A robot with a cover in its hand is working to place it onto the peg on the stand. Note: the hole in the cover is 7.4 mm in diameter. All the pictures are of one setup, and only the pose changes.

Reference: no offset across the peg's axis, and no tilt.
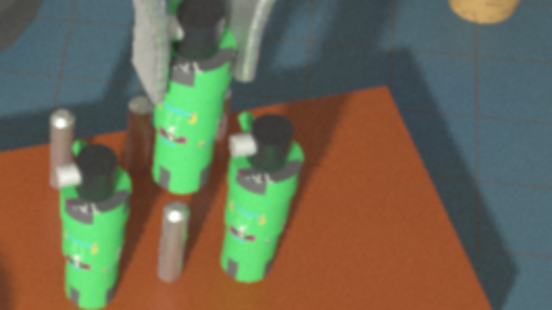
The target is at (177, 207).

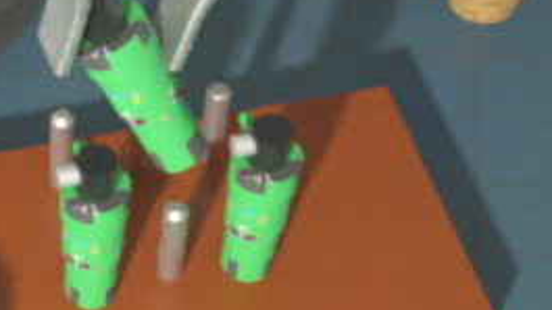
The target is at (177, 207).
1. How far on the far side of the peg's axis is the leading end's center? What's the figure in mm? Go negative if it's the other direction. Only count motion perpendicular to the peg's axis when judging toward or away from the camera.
+2
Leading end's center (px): (180, 150)
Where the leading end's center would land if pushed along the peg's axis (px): (174, 201)
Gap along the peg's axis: 22 mm

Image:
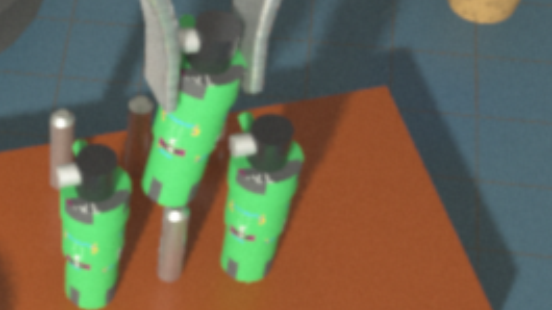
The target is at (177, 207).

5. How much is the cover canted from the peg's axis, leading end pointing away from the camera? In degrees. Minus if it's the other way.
-3

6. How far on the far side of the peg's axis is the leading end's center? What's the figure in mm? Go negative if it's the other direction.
+1
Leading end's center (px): (169, 186)
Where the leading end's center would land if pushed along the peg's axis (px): (167, 203)
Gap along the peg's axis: 7 mm

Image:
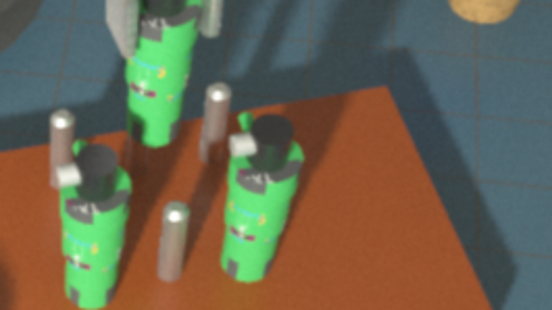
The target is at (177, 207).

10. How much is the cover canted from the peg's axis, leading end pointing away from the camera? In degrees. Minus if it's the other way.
0

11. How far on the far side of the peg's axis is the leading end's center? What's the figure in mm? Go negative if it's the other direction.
+24
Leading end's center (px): (153, 127)
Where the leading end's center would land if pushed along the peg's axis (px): (151, 139)
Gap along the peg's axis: 5 mm

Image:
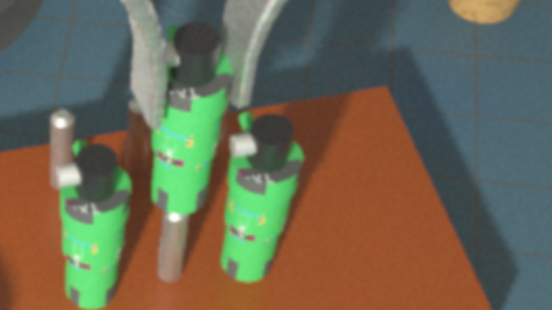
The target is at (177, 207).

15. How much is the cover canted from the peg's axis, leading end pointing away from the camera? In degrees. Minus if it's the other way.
0

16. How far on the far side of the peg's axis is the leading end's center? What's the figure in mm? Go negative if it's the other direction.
0
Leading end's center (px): (179, 193)
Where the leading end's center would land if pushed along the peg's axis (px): (177, 207)
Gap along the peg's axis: 6 mm

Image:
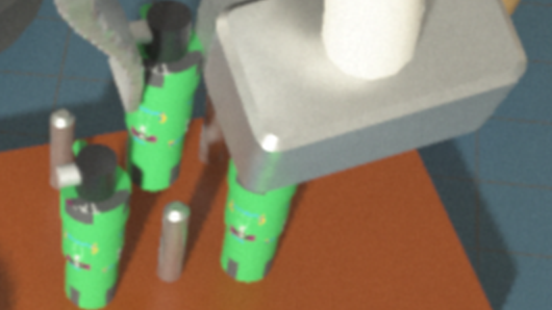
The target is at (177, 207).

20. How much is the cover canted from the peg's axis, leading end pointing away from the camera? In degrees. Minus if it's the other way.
0

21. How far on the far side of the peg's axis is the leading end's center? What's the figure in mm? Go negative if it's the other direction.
+10
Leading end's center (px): (152, 170)
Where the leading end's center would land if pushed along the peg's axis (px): (152, 177)
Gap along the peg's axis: 3 mm

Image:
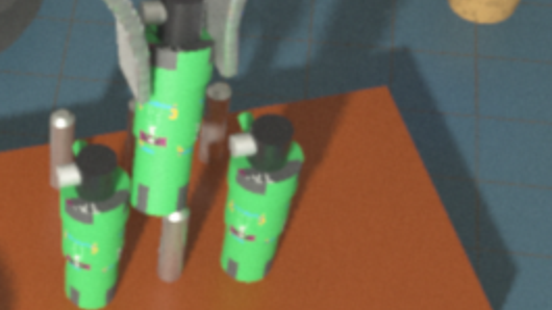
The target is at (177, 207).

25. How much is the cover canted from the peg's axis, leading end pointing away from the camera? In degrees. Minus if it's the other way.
-21

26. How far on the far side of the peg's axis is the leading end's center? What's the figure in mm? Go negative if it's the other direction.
-7
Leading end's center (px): (158, 202)
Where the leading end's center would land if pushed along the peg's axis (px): (156, 224)
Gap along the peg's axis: 10 mm

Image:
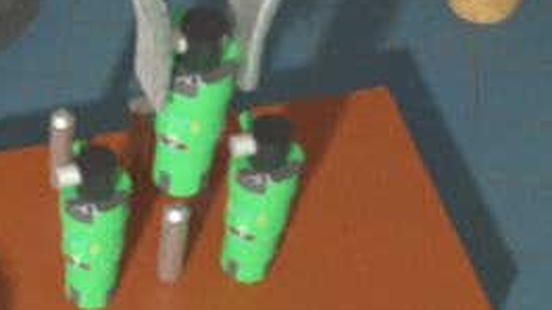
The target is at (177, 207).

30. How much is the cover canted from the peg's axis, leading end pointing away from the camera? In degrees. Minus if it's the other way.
+3

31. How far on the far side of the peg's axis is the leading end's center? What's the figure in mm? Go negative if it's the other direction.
+2
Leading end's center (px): (181, 174)
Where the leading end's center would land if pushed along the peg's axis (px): (177, 201)
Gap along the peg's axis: 12 mm
